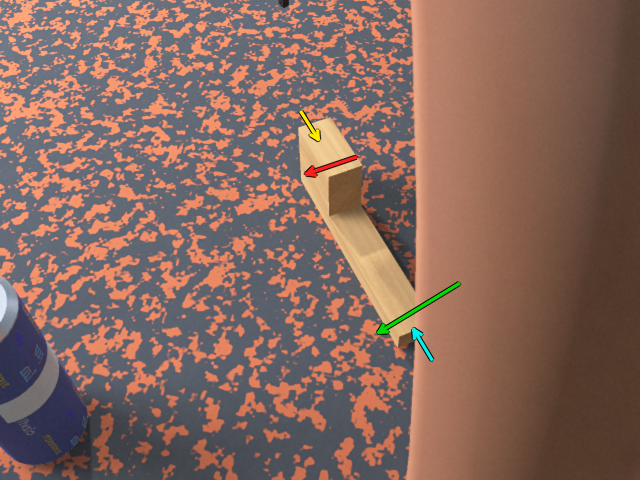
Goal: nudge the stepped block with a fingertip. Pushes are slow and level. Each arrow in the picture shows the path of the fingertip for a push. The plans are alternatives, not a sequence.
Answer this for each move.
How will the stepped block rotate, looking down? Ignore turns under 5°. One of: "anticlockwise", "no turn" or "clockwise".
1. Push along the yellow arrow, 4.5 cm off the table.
no turn
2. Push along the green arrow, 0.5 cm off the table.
clockwise
